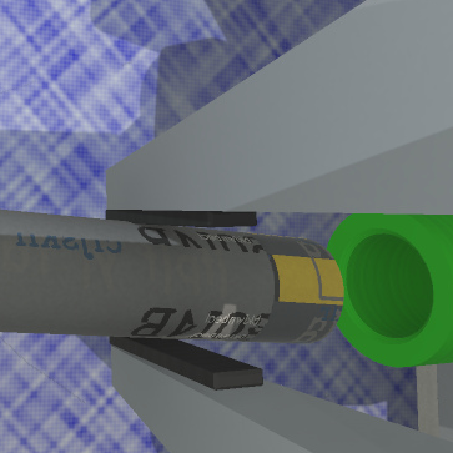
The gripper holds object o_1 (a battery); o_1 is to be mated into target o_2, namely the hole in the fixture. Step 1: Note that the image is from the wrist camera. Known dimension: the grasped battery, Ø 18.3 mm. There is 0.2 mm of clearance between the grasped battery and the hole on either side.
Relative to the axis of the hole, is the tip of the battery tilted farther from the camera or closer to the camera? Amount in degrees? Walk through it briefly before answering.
If it were straight, the battery would be seen about 50° from end-on
It's seen about 46° from end-on
Its back end leans 50 - 46 = 4° closer to the camera, so its tip points farther from the camera
Answer: farther, 4°
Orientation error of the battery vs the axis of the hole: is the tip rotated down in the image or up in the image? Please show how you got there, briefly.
Tip at (302, 290)
50 mm back along its center line: (40, 272)
If it were straight, that would be at (33, 306)
The difference has a component of 32.9 px up in the image
At about 6.52 px/mm, that's 32.9 / 6.52 = 5.0 mm
Its back end leans asin(5.0 / 50) = 6° that way, so its tip points down in the image
Answer: down
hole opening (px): (381, 285)
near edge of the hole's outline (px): (427, 282)
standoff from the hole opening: 16.7 mm
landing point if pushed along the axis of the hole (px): (381, 285)
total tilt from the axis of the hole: 7°
